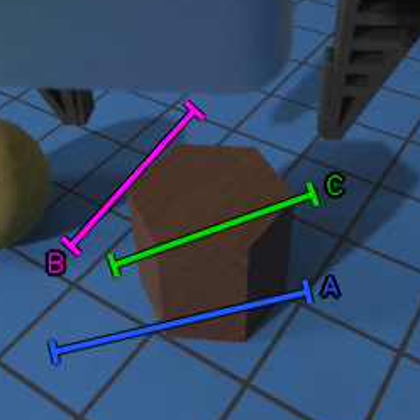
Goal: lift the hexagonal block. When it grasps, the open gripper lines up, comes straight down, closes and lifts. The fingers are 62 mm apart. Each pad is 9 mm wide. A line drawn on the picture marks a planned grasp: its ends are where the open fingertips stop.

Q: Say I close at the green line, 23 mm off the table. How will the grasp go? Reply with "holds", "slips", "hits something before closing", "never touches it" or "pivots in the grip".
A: holds
